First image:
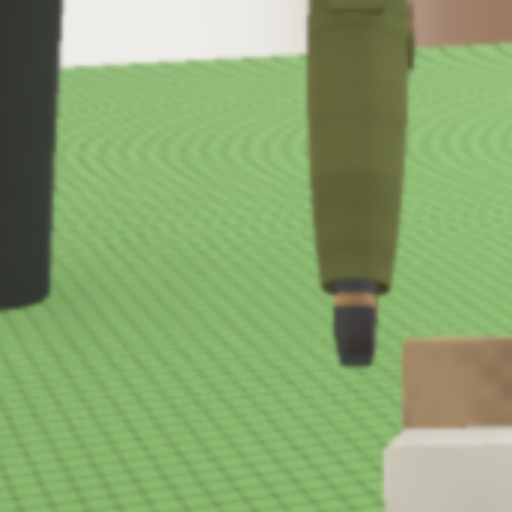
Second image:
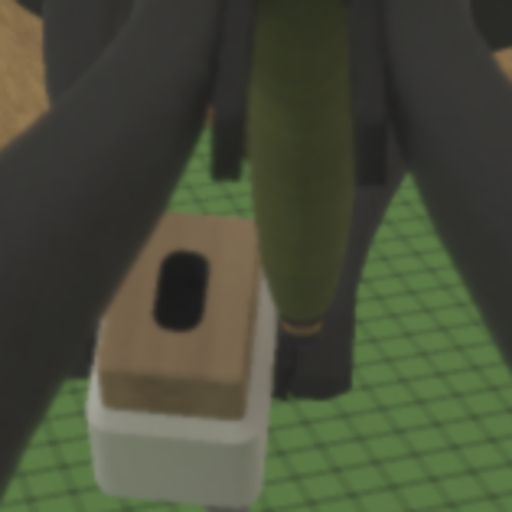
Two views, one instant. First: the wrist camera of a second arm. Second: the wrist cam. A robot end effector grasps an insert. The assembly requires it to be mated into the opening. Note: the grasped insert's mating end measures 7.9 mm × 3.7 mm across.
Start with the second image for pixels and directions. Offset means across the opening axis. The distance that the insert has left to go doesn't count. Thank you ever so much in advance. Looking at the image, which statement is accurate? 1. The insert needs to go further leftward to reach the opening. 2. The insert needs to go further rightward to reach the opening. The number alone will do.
1

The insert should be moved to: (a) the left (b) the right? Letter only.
a

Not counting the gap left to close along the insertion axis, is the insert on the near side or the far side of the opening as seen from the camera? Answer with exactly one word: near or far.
near

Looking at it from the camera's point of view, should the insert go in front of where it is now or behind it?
behind
